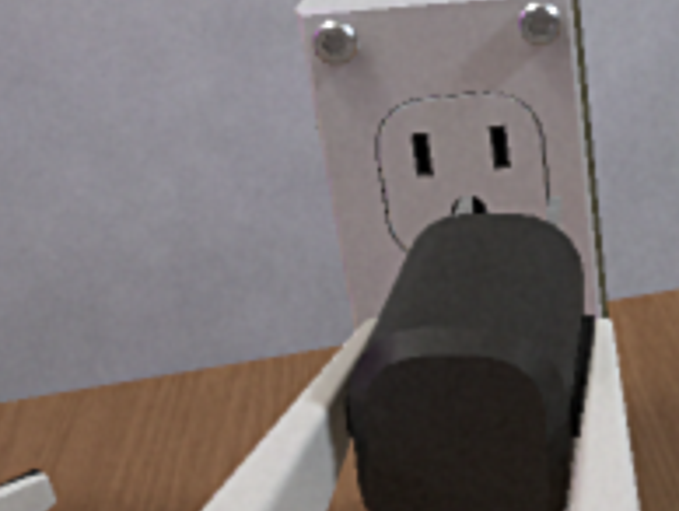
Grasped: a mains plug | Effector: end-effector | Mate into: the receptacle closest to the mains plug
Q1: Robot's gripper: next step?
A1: Swing the mains plug's rear end 6° right, pivoting on its leading end. Roll it 4° counterclockwise, as seen from its rear end. Move the mains plug 8.1 mm left and 1.1 mm away from the camera. Then push it straight in.

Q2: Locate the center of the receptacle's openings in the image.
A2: (465, 180)

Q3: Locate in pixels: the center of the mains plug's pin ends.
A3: (514, 247)

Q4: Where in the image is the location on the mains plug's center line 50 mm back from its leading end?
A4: (461, 443)

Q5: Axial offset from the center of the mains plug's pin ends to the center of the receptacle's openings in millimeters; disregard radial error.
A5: 28.7 mm

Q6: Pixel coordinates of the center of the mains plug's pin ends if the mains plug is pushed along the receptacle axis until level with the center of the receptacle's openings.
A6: (514, 176)

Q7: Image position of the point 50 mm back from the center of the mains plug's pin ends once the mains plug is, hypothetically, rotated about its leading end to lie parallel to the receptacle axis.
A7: (514, 441)

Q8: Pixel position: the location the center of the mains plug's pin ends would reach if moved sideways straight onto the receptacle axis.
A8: (457, 252)
